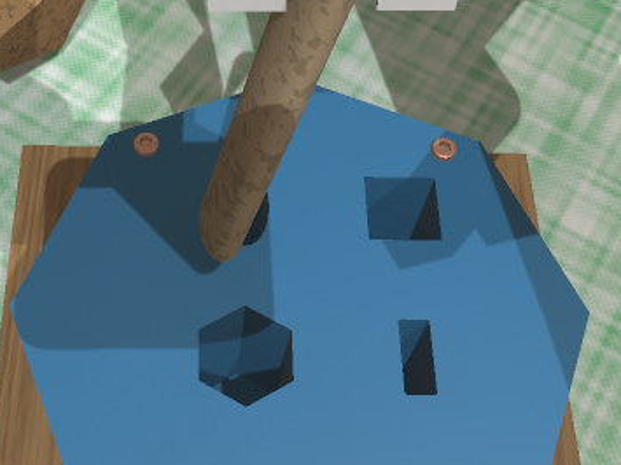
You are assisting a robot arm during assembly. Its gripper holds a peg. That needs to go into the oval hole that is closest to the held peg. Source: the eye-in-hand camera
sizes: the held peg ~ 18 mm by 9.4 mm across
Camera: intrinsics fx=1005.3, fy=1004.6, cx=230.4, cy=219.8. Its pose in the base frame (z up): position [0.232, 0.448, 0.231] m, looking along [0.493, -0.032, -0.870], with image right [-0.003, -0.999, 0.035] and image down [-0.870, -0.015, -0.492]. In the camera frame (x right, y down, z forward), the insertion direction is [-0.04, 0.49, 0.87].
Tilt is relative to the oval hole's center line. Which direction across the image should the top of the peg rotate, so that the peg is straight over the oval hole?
Left

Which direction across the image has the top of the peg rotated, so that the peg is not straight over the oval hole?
Right

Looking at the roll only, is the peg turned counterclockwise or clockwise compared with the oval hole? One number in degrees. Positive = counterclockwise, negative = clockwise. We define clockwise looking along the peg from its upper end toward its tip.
-1

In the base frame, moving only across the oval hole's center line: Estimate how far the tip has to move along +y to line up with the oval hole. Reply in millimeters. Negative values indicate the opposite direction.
-5

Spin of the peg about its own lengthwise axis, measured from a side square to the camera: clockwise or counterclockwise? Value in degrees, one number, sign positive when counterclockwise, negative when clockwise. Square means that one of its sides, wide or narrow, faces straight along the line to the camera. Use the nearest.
+18

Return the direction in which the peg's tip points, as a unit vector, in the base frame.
[0.00, 0.17, -0.99]

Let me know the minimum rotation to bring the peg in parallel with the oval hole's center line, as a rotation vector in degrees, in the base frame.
[-10, 0, 0]

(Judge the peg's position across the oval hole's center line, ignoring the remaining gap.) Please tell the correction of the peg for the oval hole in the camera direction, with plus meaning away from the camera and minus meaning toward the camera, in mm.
+10 mm

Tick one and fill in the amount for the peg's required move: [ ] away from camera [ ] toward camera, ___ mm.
Away from camera, 10 mm

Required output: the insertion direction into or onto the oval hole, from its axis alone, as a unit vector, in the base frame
[0.00, 0.00, -1.00]
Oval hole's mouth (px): [244, 205]
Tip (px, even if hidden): [222, 223]
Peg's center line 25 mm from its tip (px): [249, 155]
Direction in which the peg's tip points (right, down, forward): [-0.20, 0.48, 0.85]
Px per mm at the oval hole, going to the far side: 4.1
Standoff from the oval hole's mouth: 9 mm
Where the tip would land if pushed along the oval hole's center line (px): [220, 244]
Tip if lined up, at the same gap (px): [246, 183]
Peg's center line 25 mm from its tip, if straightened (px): [225, 153]
